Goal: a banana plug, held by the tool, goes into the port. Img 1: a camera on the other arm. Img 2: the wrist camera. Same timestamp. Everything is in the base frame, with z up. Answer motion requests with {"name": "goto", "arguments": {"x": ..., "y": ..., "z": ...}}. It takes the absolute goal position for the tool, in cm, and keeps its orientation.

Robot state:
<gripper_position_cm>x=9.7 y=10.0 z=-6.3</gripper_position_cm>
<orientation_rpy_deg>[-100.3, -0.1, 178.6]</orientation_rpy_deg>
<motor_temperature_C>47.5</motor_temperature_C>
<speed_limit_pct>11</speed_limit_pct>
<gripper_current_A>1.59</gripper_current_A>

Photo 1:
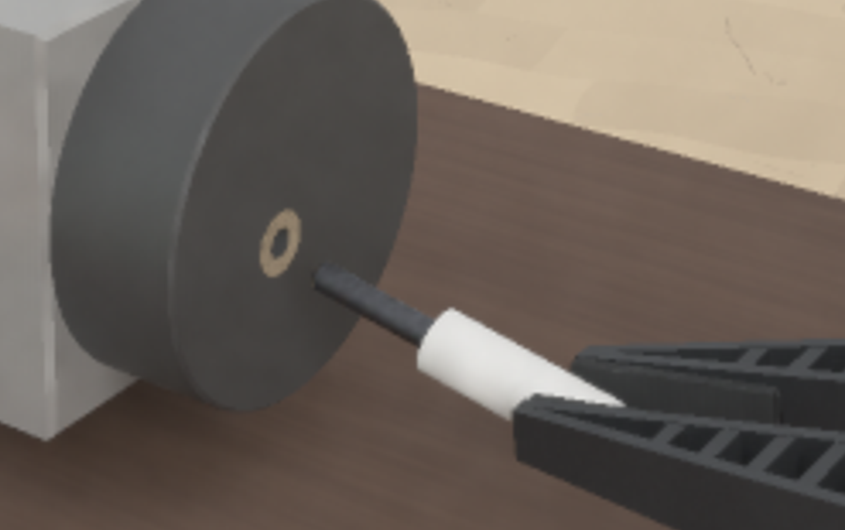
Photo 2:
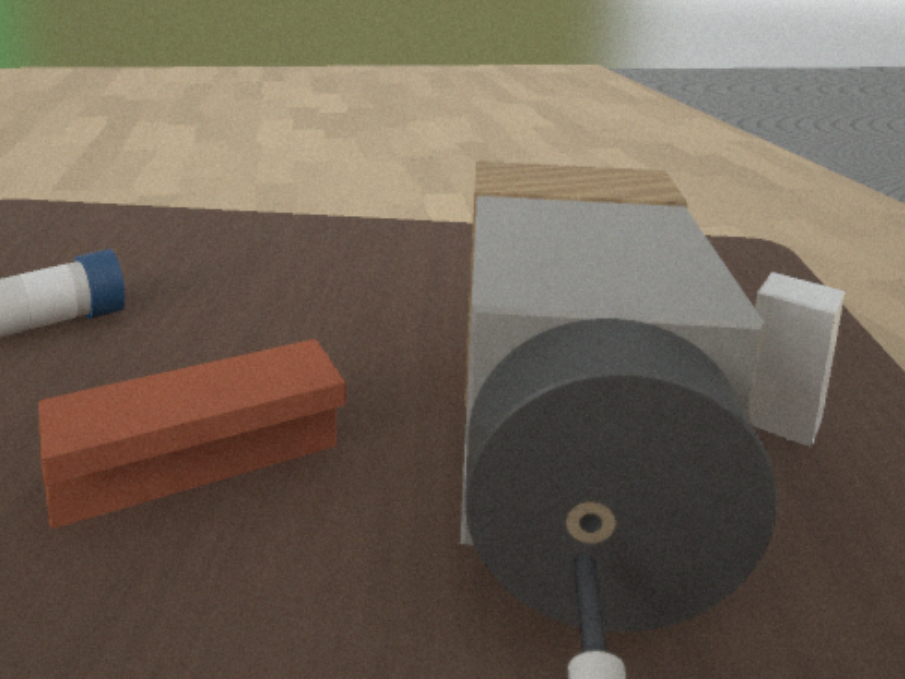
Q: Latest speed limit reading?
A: 11%

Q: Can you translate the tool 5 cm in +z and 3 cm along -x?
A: {"name": "goto", "arguments": {"x": 6.7, "y": 10.0, "z": -1.3}}
